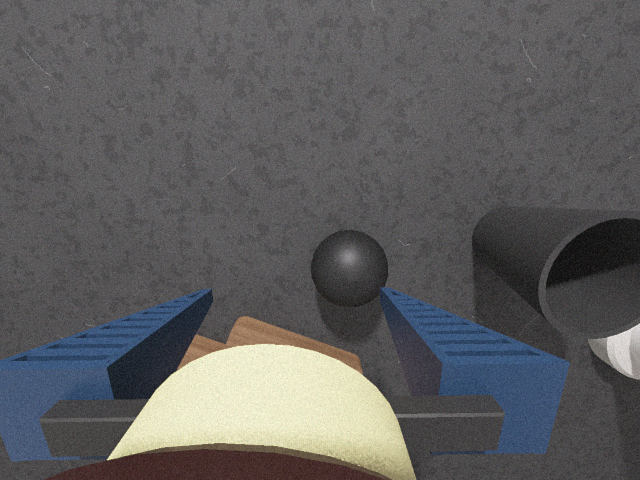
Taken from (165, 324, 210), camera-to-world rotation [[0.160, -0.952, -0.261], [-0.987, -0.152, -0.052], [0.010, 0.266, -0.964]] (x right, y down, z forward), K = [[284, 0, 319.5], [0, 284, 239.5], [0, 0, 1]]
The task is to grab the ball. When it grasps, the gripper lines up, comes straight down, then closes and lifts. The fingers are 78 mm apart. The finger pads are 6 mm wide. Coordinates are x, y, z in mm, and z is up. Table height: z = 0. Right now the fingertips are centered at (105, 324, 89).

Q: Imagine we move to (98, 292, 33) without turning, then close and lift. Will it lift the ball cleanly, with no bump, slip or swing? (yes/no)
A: yes
